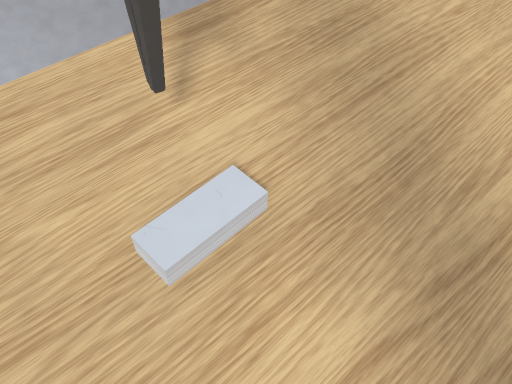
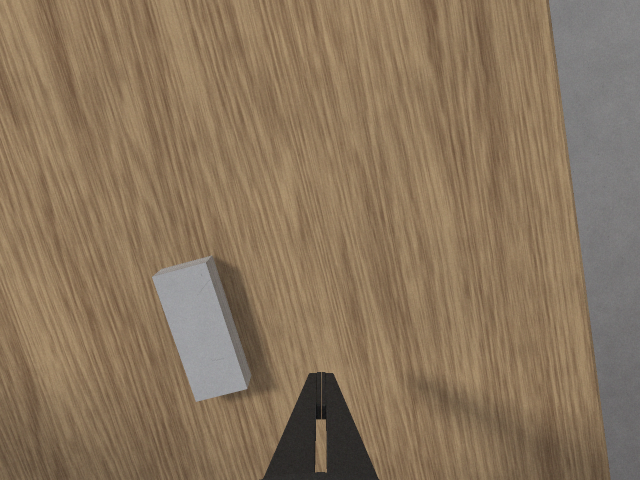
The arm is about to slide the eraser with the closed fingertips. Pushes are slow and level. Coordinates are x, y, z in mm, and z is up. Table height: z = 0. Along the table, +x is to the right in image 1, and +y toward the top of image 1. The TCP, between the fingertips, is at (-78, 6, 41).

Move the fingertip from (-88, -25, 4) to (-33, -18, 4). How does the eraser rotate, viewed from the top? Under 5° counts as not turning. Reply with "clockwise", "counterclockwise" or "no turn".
clockwise
